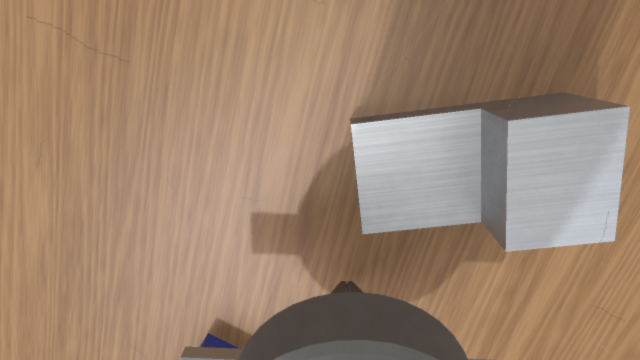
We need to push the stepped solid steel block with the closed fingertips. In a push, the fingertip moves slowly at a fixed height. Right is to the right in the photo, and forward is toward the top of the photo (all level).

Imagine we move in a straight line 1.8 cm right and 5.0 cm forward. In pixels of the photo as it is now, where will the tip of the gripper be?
[393, 187]

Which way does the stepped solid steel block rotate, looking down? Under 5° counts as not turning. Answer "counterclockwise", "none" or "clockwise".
clockwise
